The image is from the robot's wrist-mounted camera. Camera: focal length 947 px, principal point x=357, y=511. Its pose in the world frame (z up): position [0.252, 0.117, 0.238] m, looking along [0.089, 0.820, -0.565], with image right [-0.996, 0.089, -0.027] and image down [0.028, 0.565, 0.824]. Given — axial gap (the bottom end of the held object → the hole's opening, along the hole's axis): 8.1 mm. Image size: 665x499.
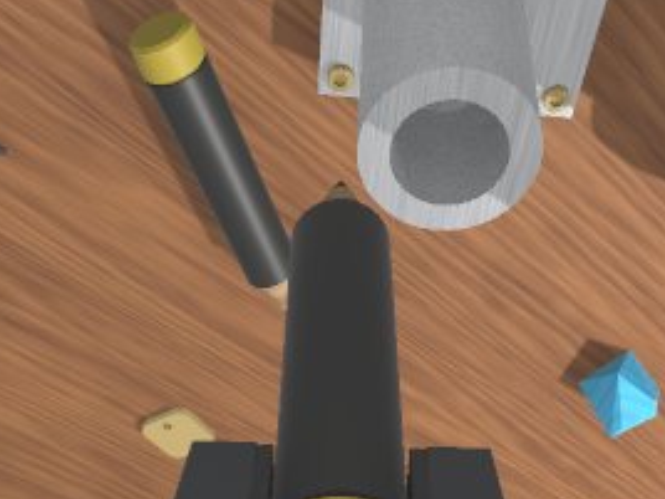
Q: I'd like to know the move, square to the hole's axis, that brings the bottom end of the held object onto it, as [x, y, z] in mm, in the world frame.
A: [-20.6, 0.6, 0.0]

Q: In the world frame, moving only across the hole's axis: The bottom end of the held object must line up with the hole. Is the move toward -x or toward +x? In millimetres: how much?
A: 20.6 mm -x

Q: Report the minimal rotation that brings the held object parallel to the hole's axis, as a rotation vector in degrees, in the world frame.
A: [-9, 3, 0]

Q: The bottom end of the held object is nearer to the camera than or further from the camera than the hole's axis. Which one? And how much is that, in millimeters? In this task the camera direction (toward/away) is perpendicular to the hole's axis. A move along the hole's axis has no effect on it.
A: 0.7 mm further

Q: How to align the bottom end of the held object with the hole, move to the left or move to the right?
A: right

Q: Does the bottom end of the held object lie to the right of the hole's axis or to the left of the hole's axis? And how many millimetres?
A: 20.6 mm left

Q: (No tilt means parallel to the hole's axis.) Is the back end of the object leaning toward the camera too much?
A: Yes

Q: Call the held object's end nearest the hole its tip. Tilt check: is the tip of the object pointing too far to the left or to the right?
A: left

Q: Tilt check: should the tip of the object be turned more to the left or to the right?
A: right

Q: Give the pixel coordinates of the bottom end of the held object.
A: x=340, y=185

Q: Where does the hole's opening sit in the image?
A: x=449, y=155

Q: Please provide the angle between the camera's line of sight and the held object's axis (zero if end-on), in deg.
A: 27

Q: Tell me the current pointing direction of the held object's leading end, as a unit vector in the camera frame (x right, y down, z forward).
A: [-0.01, -0.72, 0.69]
